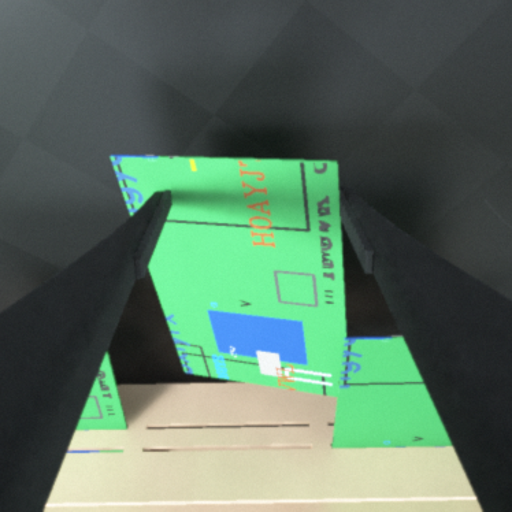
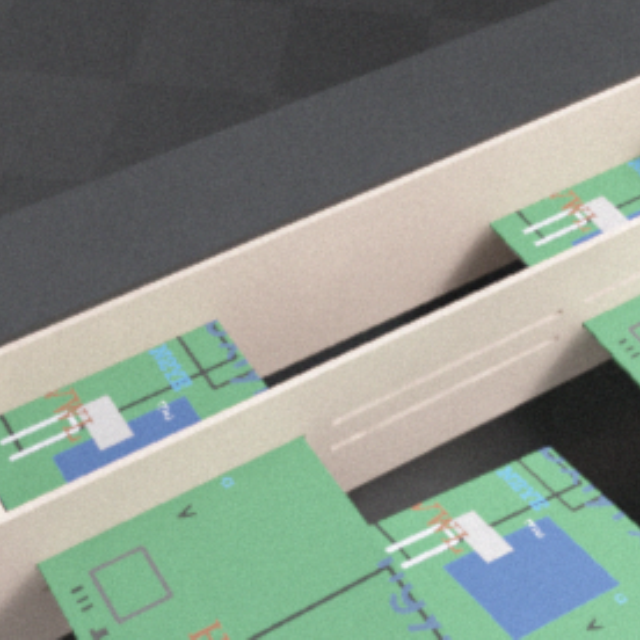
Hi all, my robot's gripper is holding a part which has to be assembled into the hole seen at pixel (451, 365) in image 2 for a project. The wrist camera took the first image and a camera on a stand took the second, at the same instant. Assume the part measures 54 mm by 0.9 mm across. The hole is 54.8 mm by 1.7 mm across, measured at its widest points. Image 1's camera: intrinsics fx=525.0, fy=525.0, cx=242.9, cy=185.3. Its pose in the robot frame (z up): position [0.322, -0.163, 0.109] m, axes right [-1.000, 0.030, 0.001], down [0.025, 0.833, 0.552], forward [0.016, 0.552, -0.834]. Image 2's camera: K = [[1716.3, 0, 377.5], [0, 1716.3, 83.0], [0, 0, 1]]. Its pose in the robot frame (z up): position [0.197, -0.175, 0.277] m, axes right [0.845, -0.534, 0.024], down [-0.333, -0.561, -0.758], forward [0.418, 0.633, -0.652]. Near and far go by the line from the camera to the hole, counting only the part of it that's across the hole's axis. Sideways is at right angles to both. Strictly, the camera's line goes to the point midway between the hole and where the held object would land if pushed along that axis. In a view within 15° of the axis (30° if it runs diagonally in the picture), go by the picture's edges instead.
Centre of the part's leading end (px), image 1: (263, 384)
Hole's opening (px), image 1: (227, 447)
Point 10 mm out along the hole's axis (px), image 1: (225, 430)
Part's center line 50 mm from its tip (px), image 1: (240, 272)
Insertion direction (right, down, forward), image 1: [0.03, 0.83, 0.55]
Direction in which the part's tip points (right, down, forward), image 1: [0.15, 0.81, 0.57]
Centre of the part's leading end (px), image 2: (451, 490)
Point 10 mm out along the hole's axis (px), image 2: (479, 399)
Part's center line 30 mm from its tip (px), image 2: (559, 596)
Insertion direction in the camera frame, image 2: [-0.53, -0.56, 0.63]
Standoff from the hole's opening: 19.1 mm
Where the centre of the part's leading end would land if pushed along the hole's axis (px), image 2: (397, 422)
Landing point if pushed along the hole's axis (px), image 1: (264, 419)

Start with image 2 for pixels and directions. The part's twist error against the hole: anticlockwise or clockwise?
The twist error is clockwise.

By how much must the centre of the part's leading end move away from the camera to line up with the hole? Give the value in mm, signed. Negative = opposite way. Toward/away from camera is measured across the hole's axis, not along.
-3.3

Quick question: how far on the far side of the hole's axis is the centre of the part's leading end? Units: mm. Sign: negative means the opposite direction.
3.3

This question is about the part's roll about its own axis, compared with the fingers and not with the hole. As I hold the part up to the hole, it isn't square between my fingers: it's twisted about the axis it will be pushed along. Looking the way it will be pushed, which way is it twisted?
Clockwise

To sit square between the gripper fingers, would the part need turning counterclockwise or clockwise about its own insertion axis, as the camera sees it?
Counterclockwise

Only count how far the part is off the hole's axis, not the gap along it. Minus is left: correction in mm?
15.3 mm

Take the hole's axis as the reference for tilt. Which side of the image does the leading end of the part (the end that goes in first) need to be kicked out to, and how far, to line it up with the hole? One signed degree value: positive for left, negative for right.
-7°

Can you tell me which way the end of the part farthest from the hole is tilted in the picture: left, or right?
Right

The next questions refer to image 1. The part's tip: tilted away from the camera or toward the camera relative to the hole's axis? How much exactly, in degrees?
Away, 2°

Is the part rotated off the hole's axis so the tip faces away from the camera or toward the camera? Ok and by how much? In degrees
Away, 2°
